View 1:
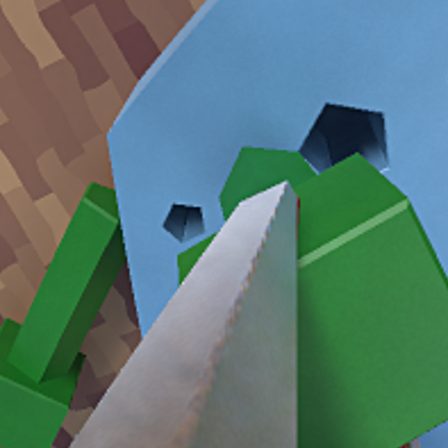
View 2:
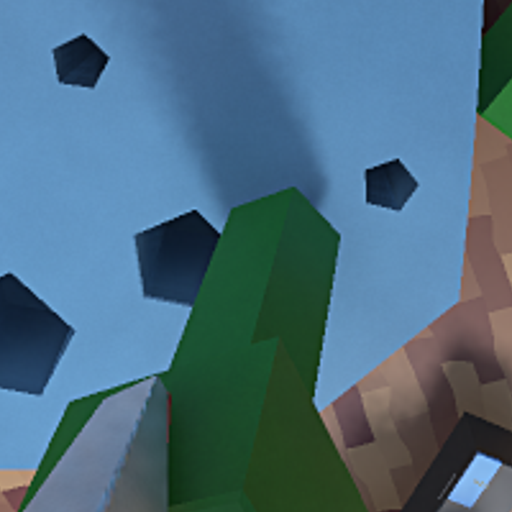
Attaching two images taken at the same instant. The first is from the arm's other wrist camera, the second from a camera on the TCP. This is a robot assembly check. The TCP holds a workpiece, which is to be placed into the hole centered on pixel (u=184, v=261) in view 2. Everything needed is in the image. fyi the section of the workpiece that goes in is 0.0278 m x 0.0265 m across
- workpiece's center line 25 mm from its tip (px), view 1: (276,207)
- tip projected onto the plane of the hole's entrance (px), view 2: (283,228)

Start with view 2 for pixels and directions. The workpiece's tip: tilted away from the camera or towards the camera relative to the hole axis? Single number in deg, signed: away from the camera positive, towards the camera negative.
-8
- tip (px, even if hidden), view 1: (265,185)
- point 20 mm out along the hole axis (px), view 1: (353,168)
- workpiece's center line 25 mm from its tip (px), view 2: (269,284)
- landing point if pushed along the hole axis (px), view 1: (265,180)
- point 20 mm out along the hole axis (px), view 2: (177,293)
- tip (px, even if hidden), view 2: (283,234)

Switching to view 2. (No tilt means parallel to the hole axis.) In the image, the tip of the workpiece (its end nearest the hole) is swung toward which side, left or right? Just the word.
right

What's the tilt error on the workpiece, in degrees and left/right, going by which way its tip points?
6° right
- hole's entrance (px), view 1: (346,146)

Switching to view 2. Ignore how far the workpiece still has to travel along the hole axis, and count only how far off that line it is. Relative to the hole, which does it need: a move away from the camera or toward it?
away

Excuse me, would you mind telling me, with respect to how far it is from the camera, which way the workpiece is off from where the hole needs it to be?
Too near the camera
